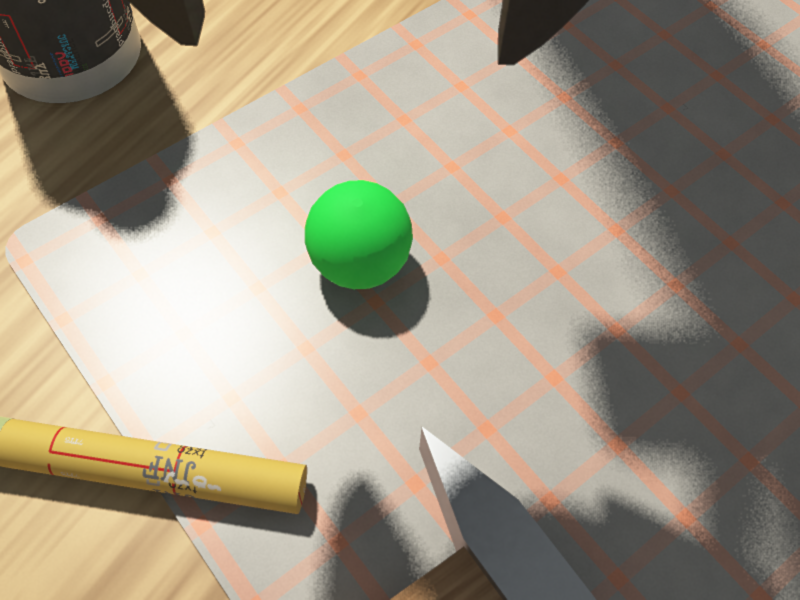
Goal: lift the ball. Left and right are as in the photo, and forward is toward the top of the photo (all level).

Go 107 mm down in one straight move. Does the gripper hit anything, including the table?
No
